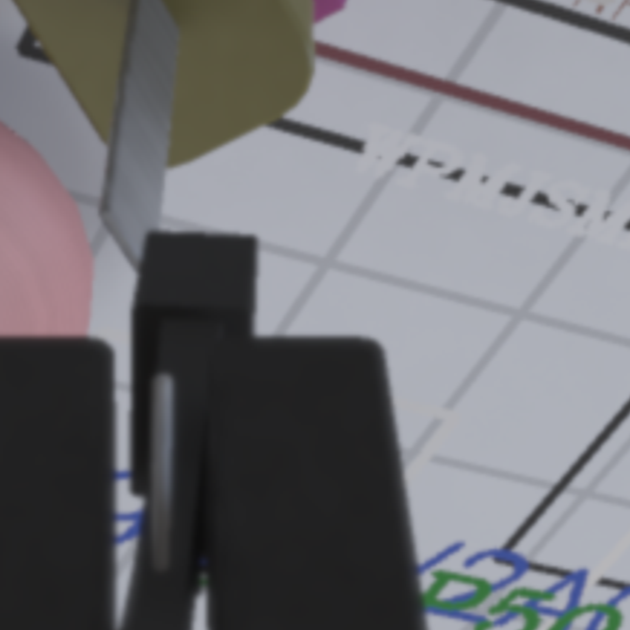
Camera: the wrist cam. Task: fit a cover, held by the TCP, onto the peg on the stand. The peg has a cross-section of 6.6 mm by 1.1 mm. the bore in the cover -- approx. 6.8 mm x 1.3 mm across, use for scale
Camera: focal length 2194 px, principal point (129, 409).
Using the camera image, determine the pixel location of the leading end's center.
(199, 324)

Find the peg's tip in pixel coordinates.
(126, 247)

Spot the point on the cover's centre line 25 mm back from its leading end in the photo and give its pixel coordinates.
(169, 564)

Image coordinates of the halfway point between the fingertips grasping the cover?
(161, 456)

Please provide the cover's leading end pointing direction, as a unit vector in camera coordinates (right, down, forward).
[0.09, -0.49, 0.87]

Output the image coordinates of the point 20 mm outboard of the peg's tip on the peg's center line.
(107, 409)

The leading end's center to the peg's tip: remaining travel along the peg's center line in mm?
19.2 mm

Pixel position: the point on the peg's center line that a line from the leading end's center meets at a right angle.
(107, 402)

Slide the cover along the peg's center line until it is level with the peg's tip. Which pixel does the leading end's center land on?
(208, 175)

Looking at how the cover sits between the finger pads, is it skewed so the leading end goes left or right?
Right

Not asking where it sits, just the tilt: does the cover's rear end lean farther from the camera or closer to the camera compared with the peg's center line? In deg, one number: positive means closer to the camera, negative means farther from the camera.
3

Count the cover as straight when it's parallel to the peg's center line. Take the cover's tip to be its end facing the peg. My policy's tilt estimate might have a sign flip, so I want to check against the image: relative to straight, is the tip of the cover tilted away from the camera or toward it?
The tip is tilted away from the camera.

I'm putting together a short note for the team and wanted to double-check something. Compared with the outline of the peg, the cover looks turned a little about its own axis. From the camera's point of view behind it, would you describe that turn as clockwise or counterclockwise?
Clockwise

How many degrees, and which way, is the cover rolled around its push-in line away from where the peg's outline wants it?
30° clockwise.

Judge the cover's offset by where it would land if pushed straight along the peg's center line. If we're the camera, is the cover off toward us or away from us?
toward us

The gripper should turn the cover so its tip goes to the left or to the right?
So the tip goes to the left.

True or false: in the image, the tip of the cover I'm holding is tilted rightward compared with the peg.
True
